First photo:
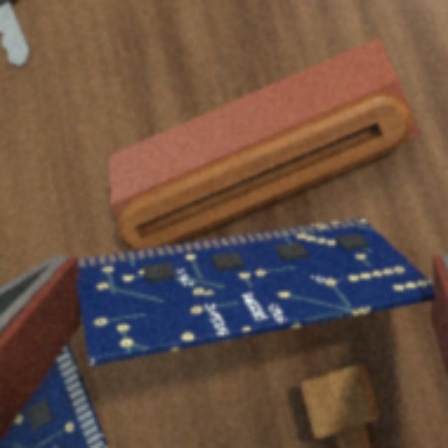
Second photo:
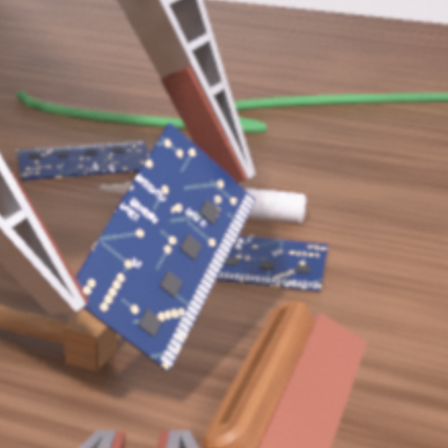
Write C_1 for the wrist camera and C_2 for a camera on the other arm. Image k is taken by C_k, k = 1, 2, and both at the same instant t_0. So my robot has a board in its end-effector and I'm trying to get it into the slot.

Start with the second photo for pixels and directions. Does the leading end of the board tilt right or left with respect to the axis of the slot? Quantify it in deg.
right, 19.8 degrees

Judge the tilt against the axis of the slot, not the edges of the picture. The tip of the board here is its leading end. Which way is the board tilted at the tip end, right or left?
Right

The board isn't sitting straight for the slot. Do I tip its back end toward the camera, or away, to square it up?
Away

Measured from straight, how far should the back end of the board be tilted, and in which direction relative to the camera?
9.1°, away from the camera

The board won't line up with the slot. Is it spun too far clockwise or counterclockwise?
It's spun 23.6° too far clockwise.

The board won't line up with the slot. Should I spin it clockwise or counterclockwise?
Spin it 23.6° counterclockwise.

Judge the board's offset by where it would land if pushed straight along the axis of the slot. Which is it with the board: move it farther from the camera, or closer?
Move it closer to the camera, 7.5 mm.

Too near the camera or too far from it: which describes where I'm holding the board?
Too far from it.
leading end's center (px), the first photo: (227,240)
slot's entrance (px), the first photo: (257,181)
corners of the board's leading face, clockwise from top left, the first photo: (78,258), (358,218), (357,224), (79,265)
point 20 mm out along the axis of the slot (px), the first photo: (249,205)
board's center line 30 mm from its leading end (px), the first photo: (266,304)
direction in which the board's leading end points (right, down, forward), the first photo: [-0.36, -0.24, 0.90]
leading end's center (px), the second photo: (213,280)
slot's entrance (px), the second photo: (257,359)
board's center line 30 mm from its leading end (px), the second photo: (141,221)
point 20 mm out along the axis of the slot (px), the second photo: (227,305)
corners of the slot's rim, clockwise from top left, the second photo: (280,308), (289,305), (228,422), (216,425)
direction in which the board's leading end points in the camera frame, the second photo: [0.70, 0.60, 0.39]
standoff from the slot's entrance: 26.5 mm
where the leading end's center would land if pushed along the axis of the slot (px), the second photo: (252,351)
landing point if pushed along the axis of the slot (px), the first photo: (240,204)
